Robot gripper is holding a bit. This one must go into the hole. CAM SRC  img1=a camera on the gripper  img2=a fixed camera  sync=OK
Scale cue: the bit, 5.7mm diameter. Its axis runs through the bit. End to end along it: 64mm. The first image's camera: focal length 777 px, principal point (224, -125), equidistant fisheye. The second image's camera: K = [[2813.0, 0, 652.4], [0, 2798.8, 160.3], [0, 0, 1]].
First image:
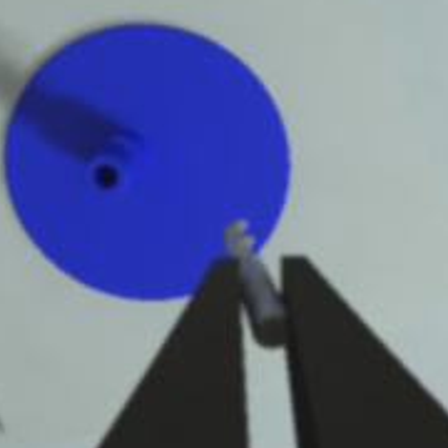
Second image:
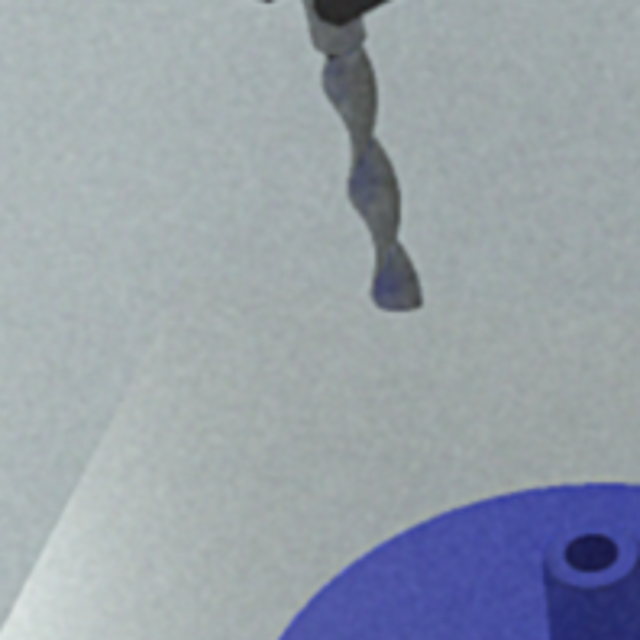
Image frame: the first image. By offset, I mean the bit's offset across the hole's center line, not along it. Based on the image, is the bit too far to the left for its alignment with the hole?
No
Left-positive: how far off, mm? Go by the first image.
-30 mm
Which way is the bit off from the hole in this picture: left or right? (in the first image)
right
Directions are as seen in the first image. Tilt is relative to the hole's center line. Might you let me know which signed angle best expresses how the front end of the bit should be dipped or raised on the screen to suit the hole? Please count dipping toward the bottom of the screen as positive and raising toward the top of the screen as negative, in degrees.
-2°
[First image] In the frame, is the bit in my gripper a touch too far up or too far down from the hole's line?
down
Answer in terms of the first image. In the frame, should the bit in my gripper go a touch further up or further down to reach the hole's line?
up
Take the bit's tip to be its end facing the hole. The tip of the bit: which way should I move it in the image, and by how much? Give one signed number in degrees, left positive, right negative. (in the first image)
-4°
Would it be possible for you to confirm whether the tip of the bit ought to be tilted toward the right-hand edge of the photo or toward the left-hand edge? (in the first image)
It ought to be tilted toward the right-hand edge.
